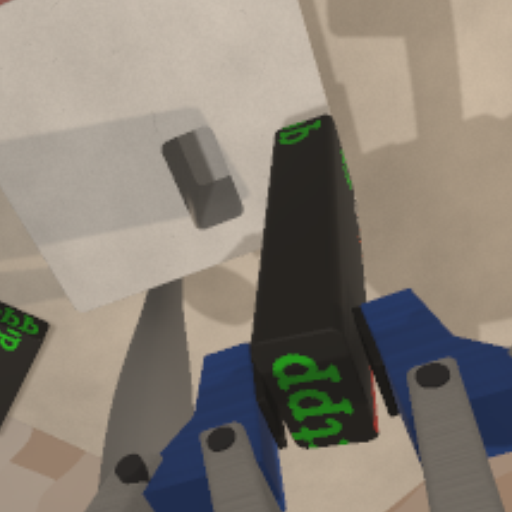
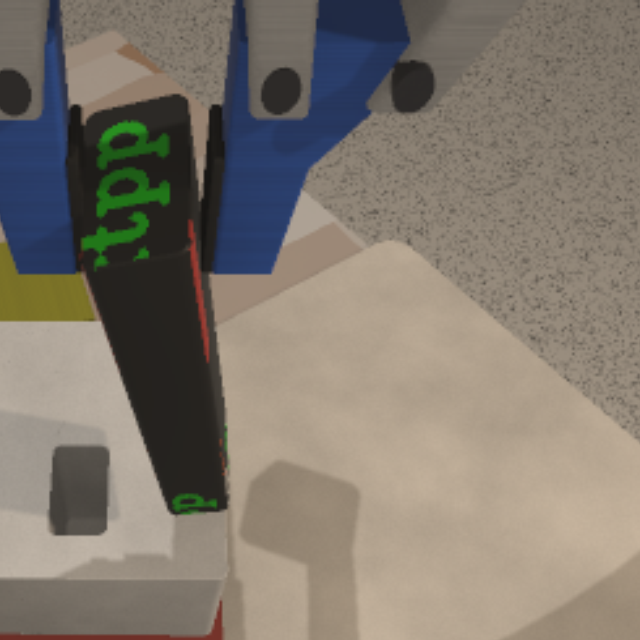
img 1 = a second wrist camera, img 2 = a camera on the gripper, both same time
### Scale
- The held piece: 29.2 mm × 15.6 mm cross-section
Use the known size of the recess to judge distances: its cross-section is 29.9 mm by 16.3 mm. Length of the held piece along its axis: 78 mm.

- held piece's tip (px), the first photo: (317, 170)
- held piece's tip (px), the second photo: (197, 461)
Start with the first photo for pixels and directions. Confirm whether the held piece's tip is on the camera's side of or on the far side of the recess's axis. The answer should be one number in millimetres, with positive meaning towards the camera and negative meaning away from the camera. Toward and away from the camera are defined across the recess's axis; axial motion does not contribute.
1
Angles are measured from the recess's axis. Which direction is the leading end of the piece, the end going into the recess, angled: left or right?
right
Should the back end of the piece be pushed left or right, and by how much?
Right, 10°
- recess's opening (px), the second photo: (79, 489)
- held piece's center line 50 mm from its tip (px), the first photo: (317, 290)
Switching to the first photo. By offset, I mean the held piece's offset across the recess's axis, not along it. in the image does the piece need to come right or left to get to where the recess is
left
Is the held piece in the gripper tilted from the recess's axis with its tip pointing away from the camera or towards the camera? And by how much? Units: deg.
towards, 8°
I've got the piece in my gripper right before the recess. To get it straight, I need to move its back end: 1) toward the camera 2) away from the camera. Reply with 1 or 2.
1
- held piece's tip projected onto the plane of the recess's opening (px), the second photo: (191, 499)
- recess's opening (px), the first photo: (203, 180)
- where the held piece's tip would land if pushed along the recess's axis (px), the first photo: (307, 150)
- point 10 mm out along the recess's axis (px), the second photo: (76, 467)
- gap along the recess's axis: 17 mm
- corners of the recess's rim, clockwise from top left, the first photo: (158, 144), (210, 123), (246, 214), (197, 232)
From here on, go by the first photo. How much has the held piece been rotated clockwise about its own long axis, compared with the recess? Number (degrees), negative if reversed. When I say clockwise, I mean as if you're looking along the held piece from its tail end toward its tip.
0
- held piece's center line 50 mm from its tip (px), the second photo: (166, 320)
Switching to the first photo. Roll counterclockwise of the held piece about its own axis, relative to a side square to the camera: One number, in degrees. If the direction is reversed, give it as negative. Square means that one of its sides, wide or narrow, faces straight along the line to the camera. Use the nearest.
16
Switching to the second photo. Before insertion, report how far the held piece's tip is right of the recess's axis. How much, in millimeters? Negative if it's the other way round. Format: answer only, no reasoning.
31
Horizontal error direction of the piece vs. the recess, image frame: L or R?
R
